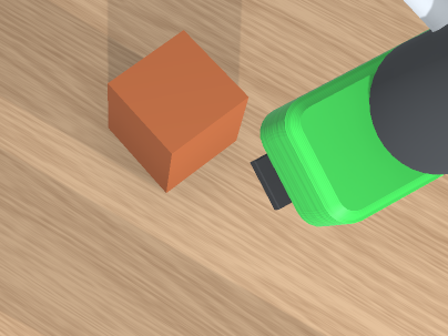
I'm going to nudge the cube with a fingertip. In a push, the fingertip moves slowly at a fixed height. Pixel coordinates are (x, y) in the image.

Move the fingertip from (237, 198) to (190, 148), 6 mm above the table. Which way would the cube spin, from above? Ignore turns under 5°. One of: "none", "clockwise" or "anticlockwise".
none
